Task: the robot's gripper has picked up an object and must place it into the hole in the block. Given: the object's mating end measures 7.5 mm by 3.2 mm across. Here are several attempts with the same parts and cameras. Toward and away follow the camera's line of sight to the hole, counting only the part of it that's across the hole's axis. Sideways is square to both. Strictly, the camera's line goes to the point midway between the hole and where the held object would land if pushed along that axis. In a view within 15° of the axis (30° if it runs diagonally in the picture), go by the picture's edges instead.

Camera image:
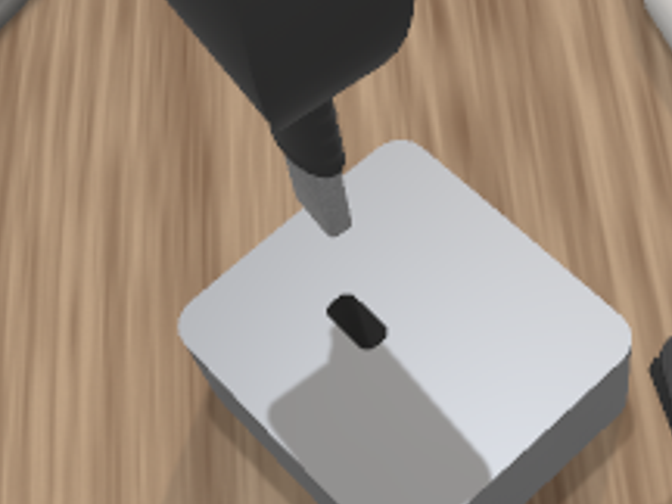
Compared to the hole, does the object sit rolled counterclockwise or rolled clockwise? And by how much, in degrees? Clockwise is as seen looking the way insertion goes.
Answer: 6° clockwise

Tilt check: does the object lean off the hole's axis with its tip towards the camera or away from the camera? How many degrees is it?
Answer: 4° away
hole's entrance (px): (357, 321)
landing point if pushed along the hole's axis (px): (355, 307)
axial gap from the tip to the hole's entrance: 22 mm

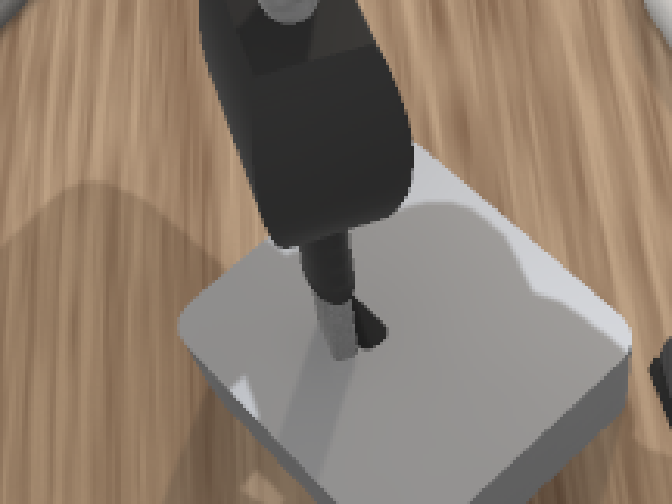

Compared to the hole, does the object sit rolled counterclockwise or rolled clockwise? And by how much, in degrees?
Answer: 22° clockwise

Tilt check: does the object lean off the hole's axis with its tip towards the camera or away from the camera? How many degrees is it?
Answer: 3° towards
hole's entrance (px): (357, 321)
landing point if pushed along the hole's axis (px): (338, 337)
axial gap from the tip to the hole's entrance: 0 mm

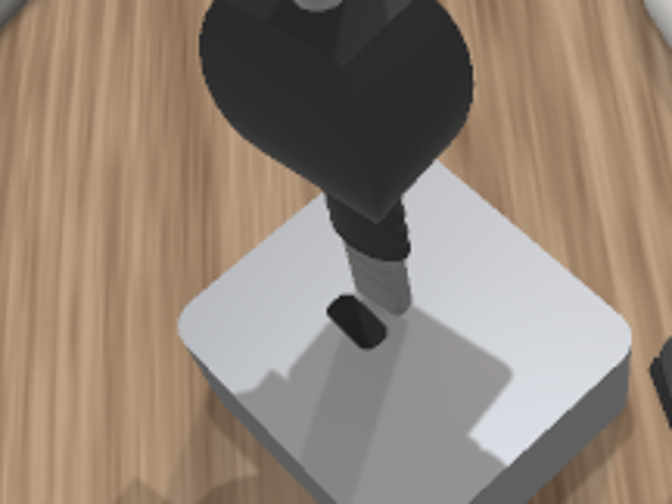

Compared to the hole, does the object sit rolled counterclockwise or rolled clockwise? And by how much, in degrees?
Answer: 10° counterclockwise

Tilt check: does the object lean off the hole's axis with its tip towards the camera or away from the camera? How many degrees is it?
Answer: 1° away
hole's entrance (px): (357, 321)
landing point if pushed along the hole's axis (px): (385, 300)
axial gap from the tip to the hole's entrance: 1 mm

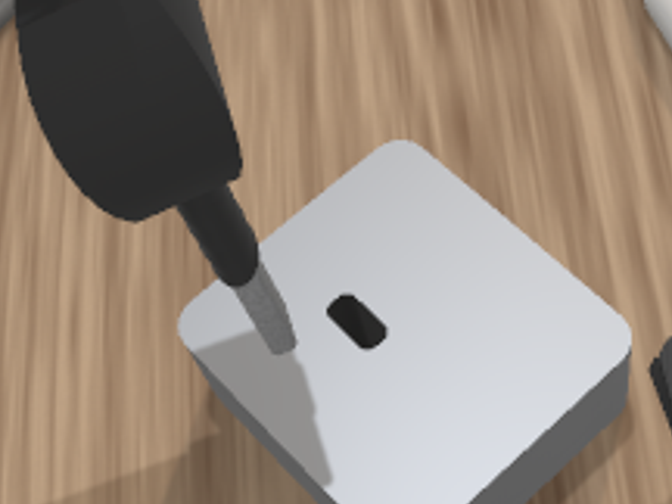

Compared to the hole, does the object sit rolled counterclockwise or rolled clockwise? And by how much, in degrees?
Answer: 24° clockwise

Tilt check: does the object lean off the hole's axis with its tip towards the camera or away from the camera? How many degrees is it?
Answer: 11° towards
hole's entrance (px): (357, 321)
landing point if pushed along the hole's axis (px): (298, 372)
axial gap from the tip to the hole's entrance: 11 mm

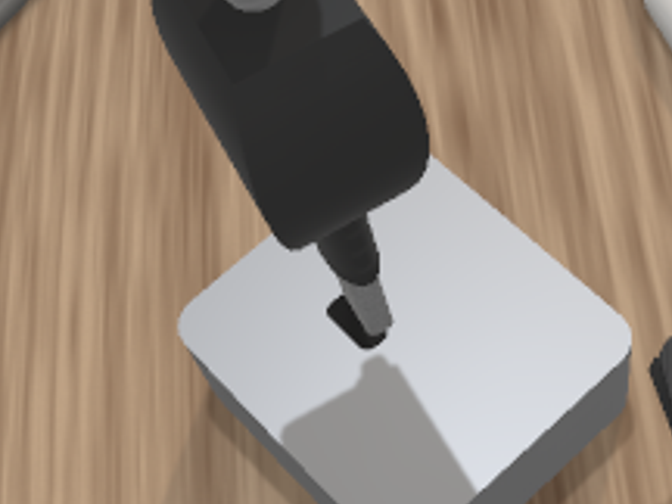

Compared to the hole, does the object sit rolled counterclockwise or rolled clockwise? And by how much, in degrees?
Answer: 13° clockwise

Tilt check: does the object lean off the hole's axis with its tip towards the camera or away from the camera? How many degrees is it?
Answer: 2° away
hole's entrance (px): (357, 321)
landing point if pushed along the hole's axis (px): (384, 358)
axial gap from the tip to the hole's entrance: 13 mm

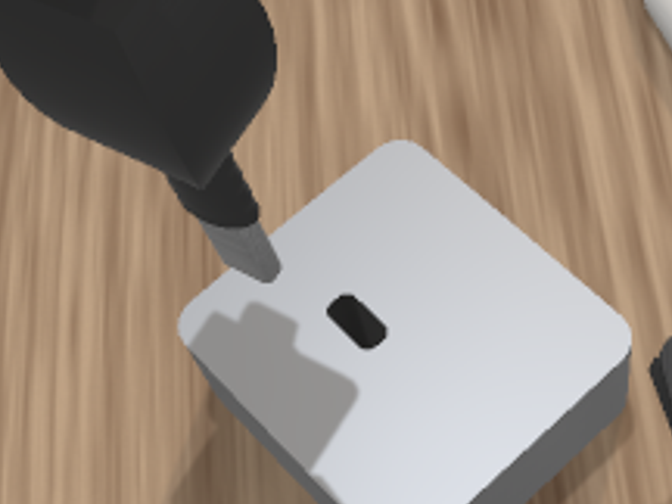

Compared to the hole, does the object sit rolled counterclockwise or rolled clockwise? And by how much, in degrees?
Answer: 17° counterclockwise

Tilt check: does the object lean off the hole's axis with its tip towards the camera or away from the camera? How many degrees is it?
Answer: 1° away
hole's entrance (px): (357, 321)
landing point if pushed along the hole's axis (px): (270, 304)
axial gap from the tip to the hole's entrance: 10 mm

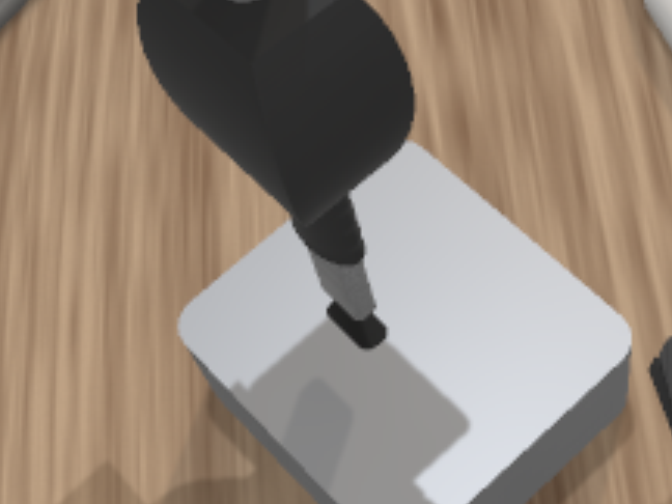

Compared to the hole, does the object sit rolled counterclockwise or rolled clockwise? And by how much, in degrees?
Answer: 0°

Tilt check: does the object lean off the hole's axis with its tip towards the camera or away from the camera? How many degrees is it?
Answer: 0°
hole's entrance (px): (357, 321)
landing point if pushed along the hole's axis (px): (357, 321)
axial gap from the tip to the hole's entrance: 6 mm

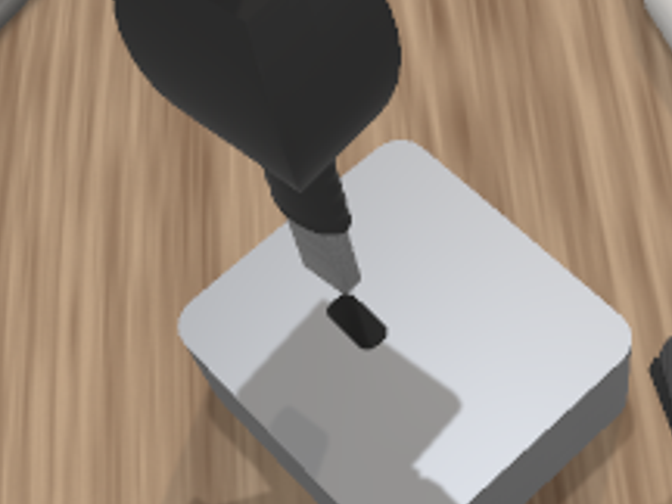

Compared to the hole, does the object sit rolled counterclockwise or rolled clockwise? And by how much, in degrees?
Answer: 7° counterclockwise

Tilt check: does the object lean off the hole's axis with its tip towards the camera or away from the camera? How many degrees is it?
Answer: 0°
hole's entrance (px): (357, 321)
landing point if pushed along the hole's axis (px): (345, 308)
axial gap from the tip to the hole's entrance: 9 mm
